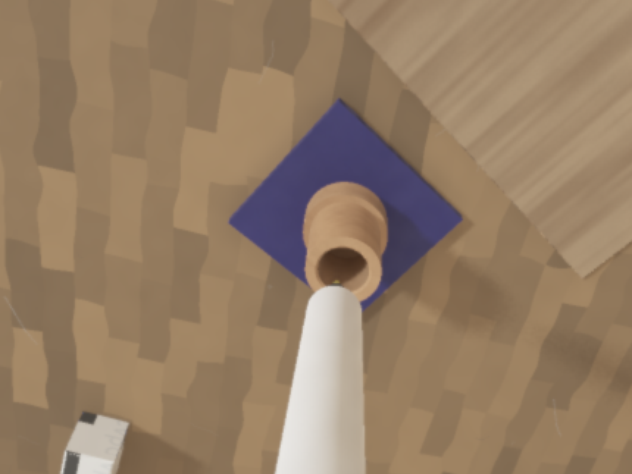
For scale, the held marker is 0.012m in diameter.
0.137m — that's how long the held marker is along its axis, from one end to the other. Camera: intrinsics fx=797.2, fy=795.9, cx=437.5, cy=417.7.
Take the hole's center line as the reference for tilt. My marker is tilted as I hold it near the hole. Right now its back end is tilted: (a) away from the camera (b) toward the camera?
b

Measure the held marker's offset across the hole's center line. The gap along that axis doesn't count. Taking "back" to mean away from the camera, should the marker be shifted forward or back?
back

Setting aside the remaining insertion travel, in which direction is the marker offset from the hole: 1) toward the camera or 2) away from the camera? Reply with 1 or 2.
1

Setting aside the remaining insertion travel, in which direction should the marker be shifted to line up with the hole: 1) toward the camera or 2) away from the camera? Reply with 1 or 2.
2

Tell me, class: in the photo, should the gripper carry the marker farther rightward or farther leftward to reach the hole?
It should carry it farther rightward.
